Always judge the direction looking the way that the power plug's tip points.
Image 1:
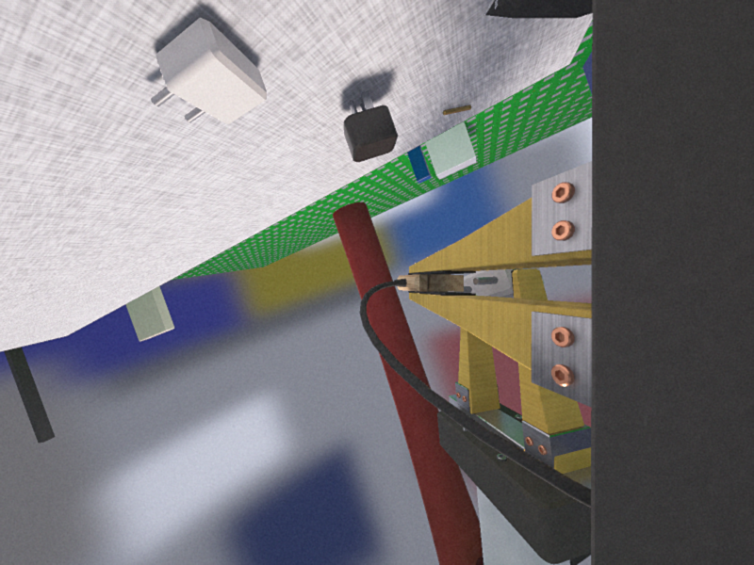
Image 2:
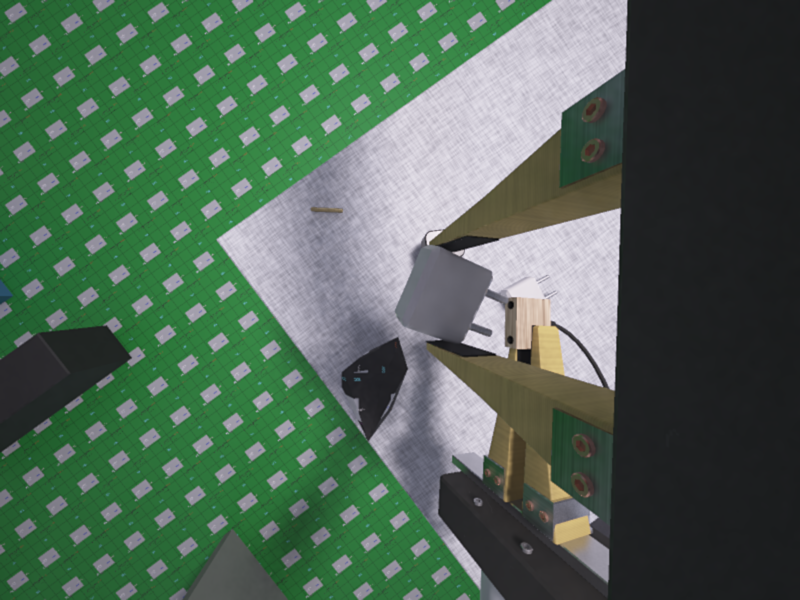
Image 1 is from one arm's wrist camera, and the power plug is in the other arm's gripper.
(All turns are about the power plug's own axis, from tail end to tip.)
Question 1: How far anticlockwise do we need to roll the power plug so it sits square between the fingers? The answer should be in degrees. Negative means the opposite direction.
14
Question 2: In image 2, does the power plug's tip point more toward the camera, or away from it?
away
